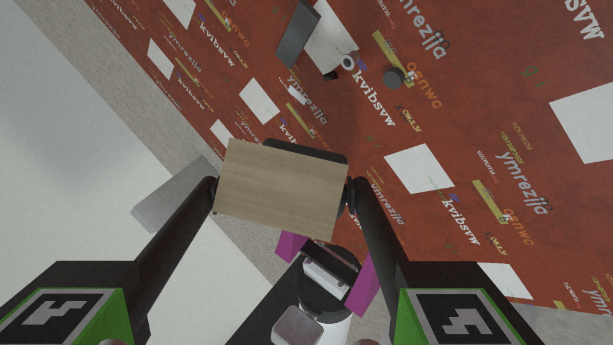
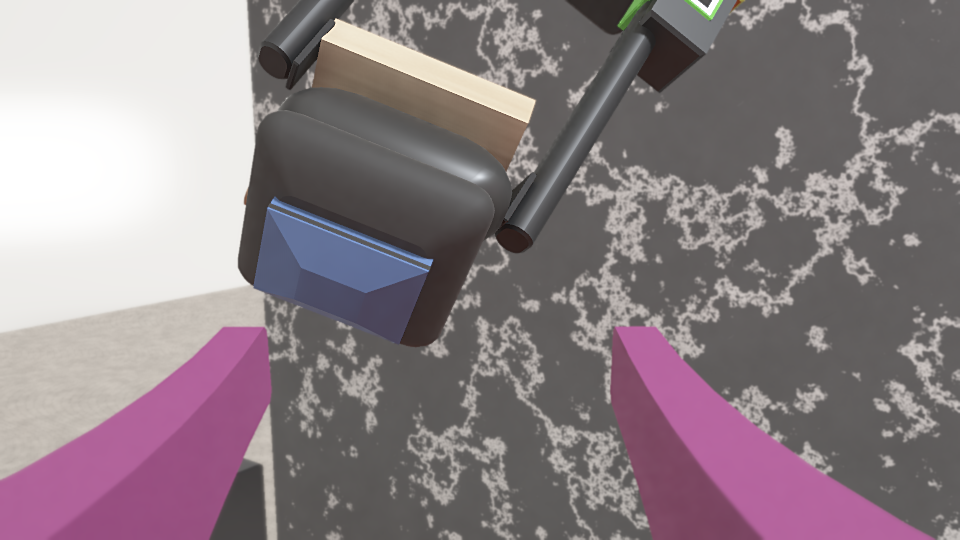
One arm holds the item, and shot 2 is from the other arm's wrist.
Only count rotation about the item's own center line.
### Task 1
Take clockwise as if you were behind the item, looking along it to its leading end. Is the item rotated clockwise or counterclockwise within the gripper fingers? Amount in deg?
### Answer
Clockwise, 14°
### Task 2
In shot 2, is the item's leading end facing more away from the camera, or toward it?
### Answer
Toward
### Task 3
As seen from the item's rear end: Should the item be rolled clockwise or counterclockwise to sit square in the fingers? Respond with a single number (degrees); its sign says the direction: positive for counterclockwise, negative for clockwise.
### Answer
14
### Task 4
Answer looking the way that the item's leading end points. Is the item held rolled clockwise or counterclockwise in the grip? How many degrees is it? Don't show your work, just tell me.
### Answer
Clockwise, 14°
